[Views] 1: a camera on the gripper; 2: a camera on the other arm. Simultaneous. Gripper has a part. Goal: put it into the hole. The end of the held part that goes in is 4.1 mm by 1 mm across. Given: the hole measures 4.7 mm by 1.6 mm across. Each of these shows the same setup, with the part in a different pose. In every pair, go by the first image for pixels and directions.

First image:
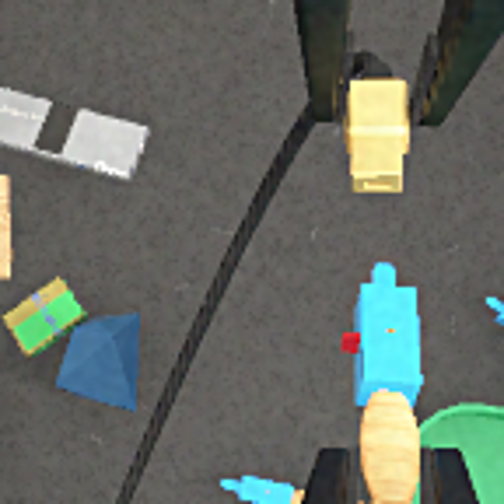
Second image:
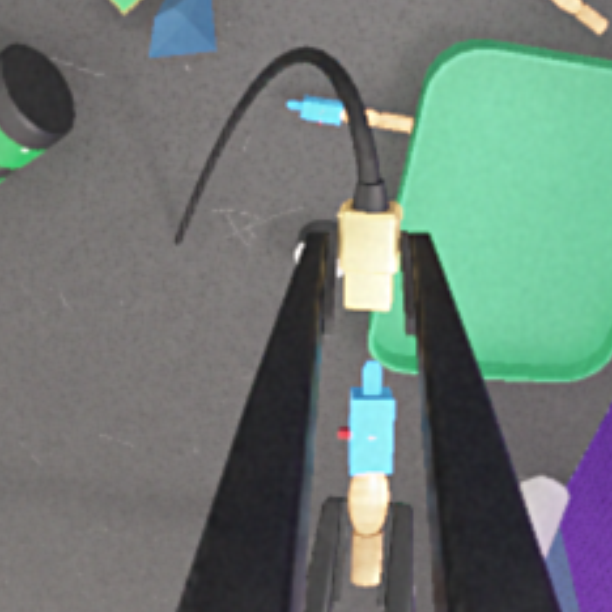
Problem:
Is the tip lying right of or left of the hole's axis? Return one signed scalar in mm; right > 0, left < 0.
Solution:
1.2

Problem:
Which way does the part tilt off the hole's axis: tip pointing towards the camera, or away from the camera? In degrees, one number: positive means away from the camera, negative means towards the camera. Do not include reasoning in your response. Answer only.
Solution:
14

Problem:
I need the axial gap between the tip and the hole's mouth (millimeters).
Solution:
17.7 mm

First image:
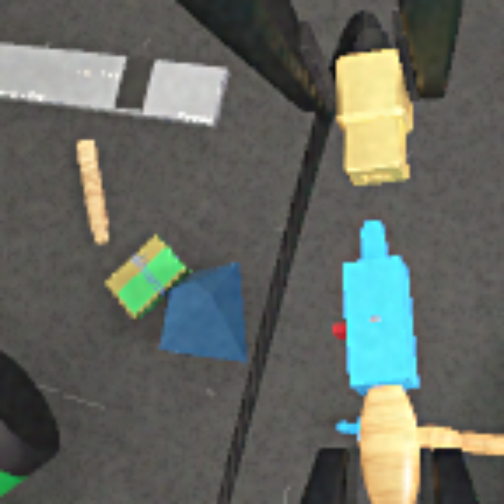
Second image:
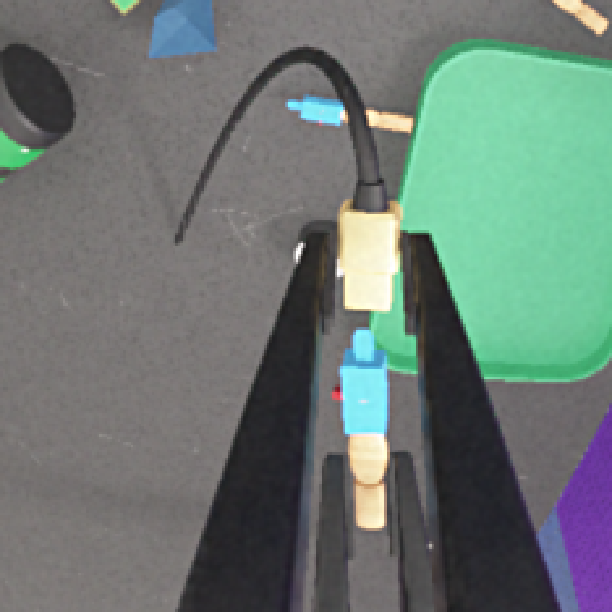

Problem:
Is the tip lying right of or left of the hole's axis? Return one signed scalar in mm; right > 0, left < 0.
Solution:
-1.0

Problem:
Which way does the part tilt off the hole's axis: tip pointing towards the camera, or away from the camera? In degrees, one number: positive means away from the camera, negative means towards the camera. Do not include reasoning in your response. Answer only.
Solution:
1

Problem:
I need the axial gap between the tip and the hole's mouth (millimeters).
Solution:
8.3 mm

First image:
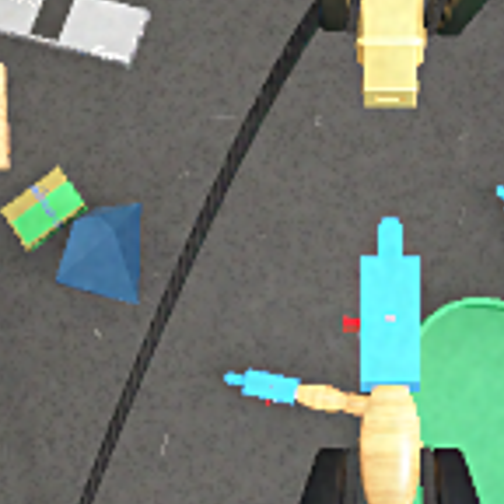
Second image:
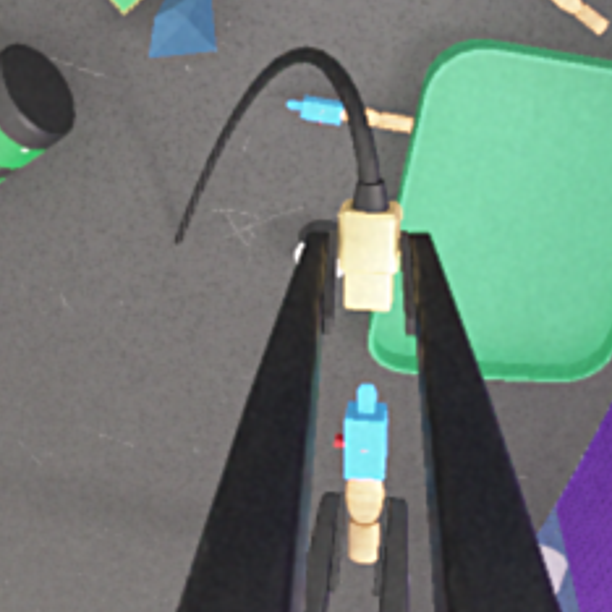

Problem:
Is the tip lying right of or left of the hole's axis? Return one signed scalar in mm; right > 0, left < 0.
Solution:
0.1

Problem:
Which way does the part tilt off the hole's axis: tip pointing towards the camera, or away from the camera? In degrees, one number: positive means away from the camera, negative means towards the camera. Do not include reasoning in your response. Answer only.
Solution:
0

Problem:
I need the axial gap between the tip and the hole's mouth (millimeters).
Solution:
24.2 mm

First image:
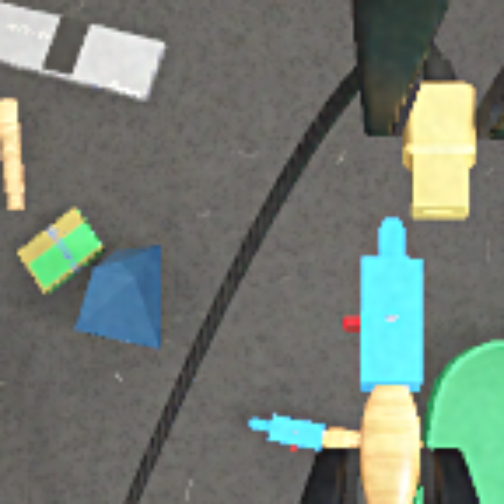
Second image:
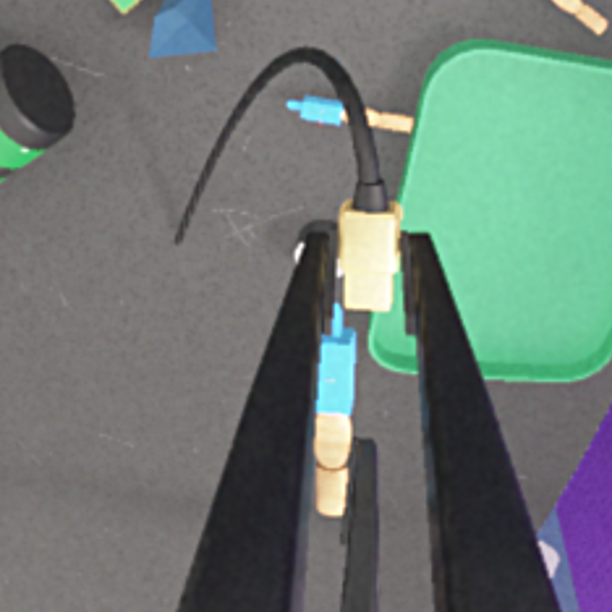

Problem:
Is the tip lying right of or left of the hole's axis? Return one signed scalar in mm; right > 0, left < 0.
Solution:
-8.5

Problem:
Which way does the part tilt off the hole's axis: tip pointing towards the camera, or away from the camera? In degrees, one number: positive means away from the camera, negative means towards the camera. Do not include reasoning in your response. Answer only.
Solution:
1

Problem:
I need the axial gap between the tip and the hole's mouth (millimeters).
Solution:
1.4 mm

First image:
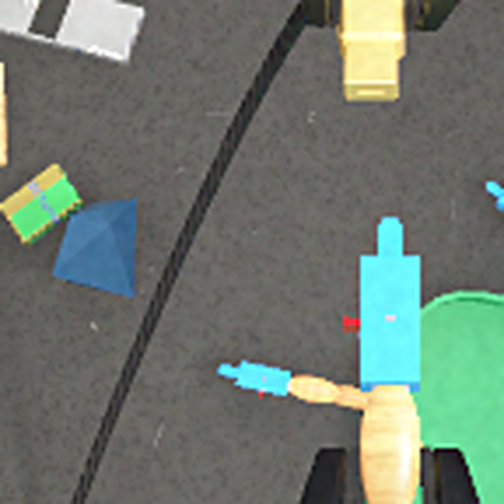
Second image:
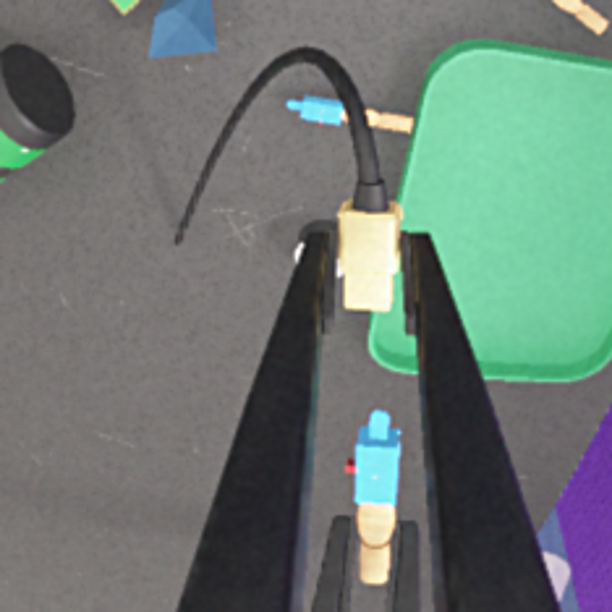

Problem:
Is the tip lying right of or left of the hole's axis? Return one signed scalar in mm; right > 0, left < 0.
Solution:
3.7

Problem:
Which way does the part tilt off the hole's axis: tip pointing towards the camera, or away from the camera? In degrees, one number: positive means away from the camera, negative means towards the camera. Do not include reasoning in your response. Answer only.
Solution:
0

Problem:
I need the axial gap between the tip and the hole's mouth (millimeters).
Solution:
28.6 mm

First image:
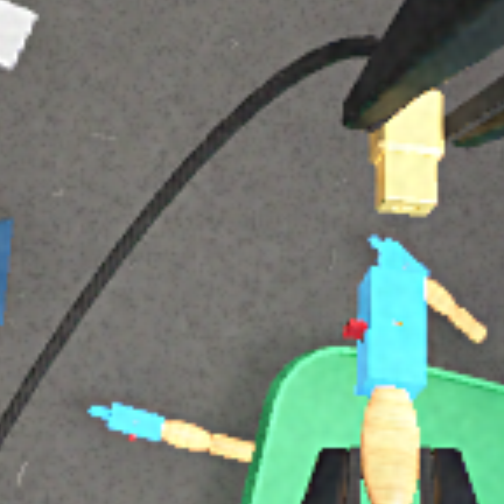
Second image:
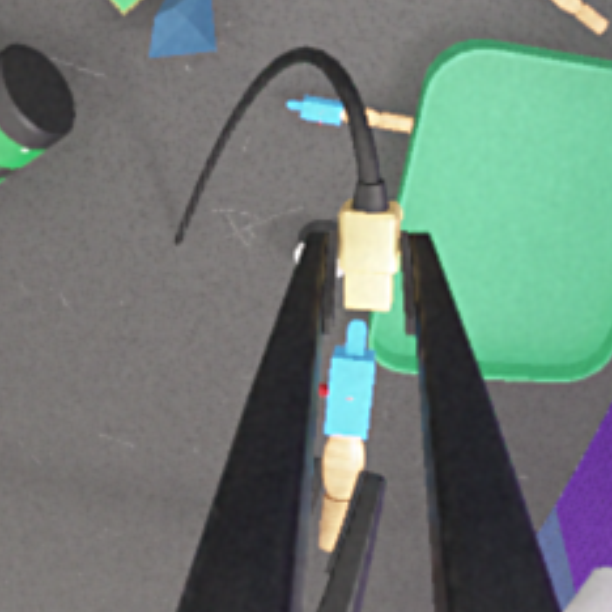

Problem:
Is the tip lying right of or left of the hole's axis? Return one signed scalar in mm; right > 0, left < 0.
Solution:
-2.8

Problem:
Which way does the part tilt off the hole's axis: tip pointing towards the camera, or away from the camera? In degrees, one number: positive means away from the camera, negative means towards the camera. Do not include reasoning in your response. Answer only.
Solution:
12

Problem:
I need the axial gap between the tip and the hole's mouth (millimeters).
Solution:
6.4 mm
